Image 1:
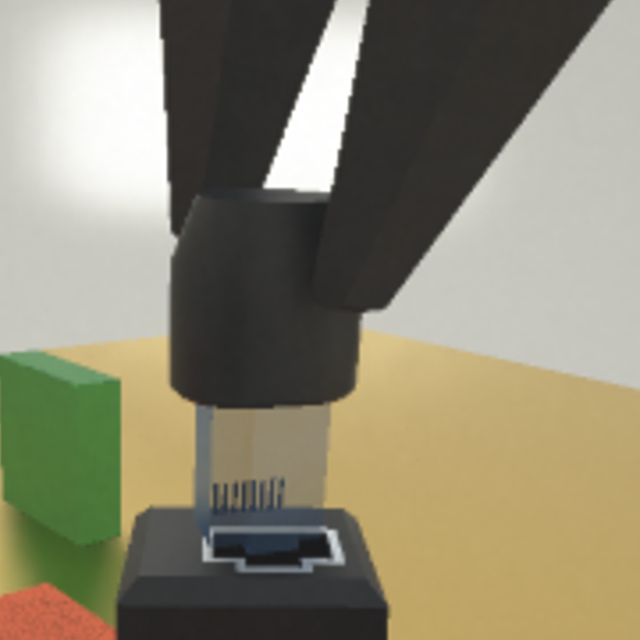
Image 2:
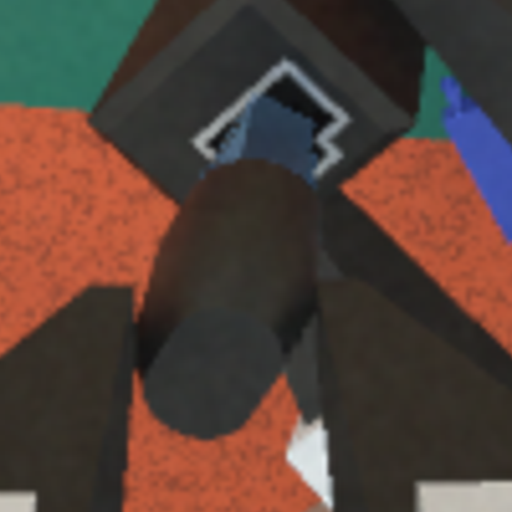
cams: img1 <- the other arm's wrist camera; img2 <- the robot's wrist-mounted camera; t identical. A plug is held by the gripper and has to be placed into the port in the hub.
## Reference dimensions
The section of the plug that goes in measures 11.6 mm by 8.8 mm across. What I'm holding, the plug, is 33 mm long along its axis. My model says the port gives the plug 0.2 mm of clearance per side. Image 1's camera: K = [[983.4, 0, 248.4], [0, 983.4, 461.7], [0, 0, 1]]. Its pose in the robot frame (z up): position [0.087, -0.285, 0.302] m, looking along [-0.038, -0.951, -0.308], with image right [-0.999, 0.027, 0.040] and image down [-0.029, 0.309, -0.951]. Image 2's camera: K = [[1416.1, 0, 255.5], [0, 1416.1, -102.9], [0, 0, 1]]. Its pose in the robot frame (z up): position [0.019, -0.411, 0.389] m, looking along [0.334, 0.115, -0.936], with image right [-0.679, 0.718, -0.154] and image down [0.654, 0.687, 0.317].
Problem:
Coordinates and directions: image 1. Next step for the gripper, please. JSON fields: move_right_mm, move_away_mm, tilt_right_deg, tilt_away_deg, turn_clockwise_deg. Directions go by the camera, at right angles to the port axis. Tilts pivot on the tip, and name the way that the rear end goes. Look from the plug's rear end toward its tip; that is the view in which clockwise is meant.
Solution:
{"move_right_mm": 1.5, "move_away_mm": 0.1, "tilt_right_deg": -1, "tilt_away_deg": 4, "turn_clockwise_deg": 15}
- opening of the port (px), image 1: (271, 545)
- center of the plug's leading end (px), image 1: (256, 529)
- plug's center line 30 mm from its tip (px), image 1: (270, 229)
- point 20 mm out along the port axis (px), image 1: (277, 351)
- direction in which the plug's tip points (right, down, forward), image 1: [-0.04, 0.93, 0.38]
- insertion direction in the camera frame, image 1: [-0.02, 0.95, 0.31]
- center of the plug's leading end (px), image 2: (256, 148)
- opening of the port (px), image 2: (270, 131)
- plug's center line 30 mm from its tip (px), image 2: (217, 349)
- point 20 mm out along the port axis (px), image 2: (233, 242)
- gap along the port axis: 1.7 mm
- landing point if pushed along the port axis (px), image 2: (259, 140)
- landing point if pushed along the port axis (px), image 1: (256, 544)

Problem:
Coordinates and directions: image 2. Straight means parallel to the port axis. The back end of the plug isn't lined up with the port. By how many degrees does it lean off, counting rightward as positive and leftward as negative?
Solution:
+4°

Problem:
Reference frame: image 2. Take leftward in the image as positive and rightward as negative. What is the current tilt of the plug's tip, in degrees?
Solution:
4°
